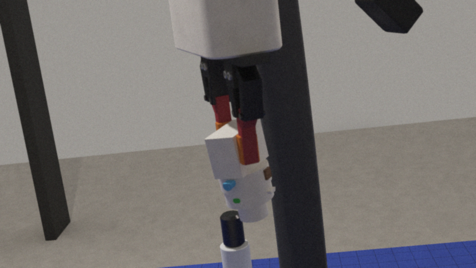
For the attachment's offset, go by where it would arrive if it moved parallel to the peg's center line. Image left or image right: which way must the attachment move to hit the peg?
Image left
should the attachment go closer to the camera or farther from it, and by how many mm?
farther from the camera, 22 mm
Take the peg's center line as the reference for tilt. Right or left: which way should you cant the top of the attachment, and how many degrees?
Right, 7 degrees
